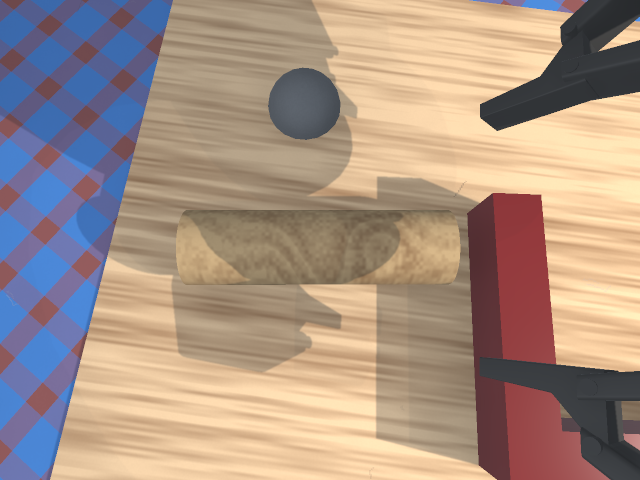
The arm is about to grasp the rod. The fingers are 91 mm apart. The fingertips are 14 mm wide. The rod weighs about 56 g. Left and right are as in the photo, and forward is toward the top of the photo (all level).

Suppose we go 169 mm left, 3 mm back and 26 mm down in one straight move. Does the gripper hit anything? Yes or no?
No
